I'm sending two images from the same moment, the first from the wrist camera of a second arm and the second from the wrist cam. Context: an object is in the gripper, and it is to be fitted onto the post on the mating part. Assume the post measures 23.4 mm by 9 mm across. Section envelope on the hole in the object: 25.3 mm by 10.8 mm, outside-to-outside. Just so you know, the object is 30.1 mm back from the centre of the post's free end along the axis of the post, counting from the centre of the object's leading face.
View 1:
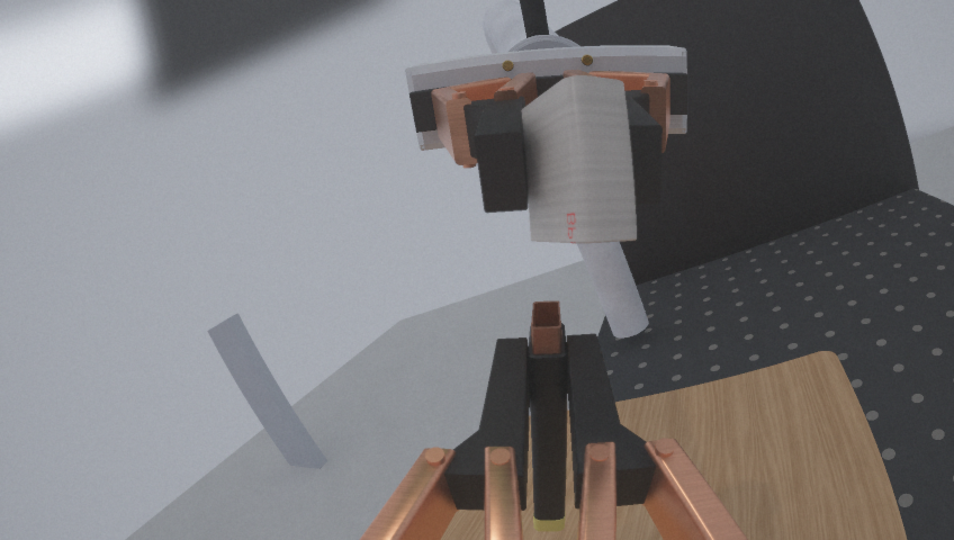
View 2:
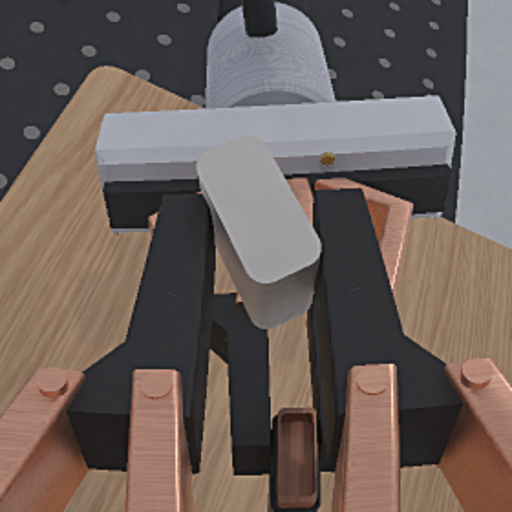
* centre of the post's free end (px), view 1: [546, 313]
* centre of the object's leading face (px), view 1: [579, 240]
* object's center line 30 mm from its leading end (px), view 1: [569, 103]
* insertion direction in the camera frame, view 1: [0.10, 0.96, 0.26]
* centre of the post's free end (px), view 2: [297, 454]
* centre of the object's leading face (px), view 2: [260, 265]
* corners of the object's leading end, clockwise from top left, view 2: [205, 225], [260, 200], [317, 307], [258, 335]
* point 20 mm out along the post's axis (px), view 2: [302, 432]
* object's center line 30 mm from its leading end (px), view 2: [257, 208]
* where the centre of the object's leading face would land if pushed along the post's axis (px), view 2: [261, 322]
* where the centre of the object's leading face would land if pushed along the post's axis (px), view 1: [581, 365]

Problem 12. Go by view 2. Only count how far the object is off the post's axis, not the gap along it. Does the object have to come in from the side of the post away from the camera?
Yes

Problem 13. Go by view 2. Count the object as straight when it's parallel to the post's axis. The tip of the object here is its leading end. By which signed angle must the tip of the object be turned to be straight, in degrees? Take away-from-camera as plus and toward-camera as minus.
-9°

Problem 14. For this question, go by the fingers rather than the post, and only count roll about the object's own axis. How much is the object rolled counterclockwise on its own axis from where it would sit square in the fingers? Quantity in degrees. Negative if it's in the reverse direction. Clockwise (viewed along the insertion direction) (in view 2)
25

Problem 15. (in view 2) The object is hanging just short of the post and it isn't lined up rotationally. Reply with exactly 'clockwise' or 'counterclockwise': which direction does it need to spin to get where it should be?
clockwise

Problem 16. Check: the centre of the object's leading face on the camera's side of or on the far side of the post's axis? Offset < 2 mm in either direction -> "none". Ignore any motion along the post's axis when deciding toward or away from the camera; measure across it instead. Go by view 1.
camera's side
